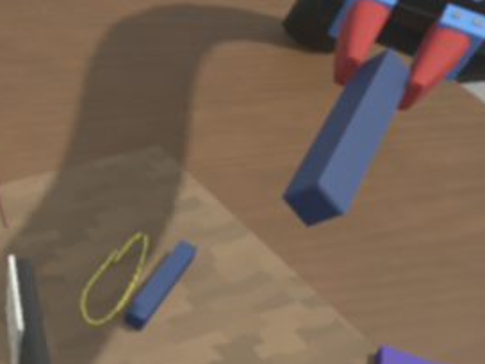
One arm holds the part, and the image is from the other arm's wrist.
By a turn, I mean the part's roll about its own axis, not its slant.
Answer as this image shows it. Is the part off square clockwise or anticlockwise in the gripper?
Clockwise
